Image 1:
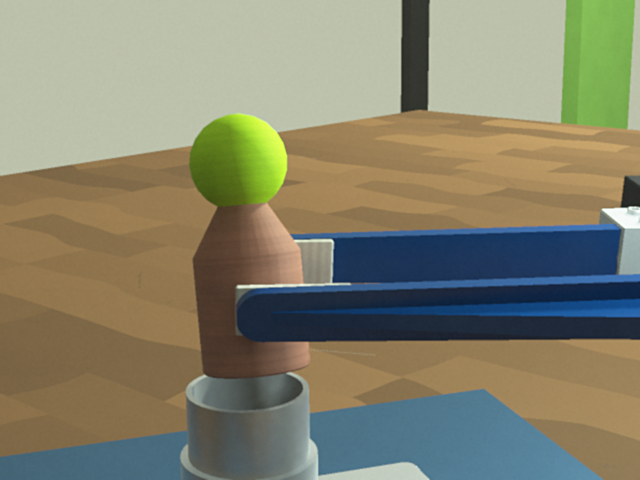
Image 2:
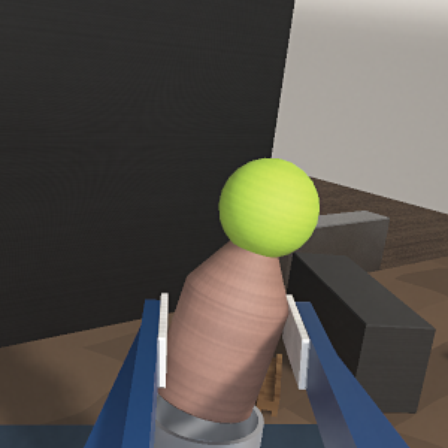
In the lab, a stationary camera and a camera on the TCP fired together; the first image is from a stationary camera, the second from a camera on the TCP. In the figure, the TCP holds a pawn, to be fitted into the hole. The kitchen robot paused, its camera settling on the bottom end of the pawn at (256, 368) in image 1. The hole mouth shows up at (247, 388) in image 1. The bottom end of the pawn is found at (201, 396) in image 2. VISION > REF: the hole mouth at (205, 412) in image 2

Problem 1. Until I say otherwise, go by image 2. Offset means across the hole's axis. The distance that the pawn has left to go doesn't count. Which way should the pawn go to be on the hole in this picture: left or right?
right
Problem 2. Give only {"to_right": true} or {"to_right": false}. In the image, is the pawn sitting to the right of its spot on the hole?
{"to_right": false}
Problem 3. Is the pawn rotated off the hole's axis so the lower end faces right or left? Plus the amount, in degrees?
Left, 11 deg
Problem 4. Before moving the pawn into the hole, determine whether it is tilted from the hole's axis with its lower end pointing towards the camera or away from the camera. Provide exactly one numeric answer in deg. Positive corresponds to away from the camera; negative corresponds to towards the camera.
-4
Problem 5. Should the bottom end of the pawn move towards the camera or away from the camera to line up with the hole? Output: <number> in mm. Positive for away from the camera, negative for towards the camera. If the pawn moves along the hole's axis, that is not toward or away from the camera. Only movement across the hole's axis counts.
2.5
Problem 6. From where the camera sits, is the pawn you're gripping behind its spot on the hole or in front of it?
In front
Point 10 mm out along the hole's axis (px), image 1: (246, 350)
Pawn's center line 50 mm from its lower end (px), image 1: (238, 167)
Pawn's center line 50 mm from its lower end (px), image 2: (266, 213)
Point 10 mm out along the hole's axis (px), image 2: (209, 378)
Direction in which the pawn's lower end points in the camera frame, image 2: [-0.31, 0.92, 0.22]
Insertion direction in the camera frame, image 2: [-0.11, 0.95, 0.28]
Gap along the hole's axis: 5.8 mm
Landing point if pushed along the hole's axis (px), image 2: (198, 416)
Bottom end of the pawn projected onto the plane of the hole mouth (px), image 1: (257, 390)
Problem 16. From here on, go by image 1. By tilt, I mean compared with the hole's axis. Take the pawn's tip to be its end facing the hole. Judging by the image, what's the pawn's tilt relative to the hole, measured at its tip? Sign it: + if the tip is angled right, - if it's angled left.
4°
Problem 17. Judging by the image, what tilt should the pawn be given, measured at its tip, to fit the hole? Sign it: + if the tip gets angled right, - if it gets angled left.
-4°
